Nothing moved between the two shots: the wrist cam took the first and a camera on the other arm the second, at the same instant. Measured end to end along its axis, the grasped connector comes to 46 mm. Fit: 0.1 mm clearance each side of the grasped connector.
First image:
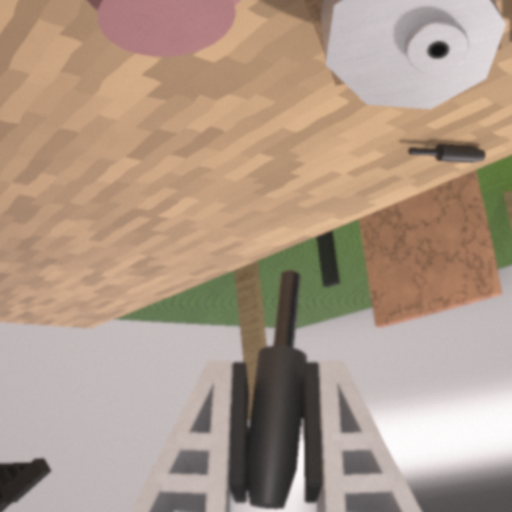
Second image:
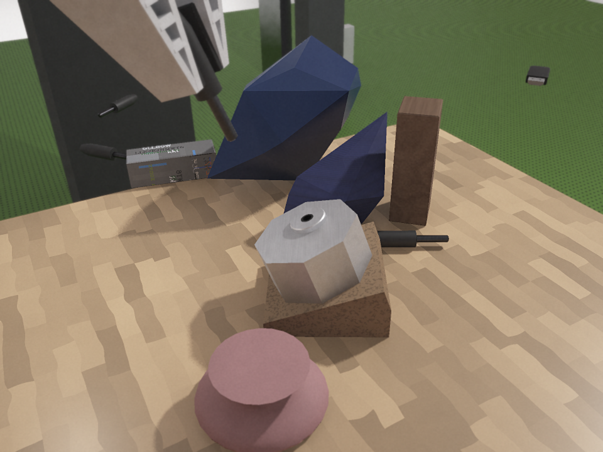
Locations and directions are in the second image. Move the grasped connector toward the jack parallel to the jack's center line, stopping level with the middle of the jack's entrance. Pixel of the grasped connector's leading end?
[296, 274]

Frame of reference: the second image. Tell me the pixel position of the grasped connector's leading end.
[233, 139]

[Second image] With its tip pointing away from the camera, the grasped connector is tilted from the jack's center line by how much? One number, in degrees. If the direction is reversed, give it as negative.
5.4

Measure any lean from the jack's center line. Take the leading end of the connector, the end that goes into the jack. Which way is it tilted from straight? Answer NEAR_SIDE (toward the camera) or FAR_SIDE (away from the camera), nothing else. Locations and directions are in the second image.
FAR_SIDE

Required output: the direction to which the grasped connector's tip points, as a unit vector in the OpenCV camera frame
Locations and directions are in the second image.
[0.36, 0.73, 0.58]

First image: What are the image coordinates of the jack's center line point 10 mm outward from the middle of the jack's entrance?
[445, 73]

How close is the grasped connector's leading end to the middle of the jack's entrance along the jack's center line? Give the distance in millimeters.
62.1 mm

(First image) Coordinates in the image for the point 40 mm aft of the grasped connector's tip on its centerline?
[270, 471]

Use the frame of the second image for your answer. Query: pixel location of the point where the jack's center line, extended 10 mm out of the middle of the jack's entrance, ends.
[299, 200]

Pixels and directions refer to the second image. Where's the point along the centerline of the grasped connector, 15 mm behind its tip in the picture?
[213, 101]

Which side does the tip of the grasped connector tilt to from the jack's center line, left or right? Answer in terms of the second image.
right

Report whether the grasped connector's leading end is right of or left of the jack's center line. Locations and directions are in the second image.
left

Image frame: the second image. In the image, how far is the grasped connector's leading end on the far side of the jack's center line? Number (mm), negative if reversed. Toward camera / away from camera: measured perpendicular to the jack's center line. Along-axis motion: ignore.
-38.0

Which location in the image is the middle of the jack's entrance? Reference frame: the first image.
[438, 50]

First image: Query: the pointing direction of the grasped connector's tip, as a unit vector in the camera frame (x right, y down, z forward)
[0.10, -0.82, 0.57]

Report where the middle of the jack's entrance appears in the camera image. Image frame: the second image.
[307, 218]

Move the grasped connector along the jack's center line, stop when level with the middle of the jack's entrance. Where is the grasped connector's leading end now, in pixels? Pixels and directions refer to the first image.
[287, 75]

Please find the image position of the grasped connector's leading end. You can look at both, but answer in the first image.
[290, 273]
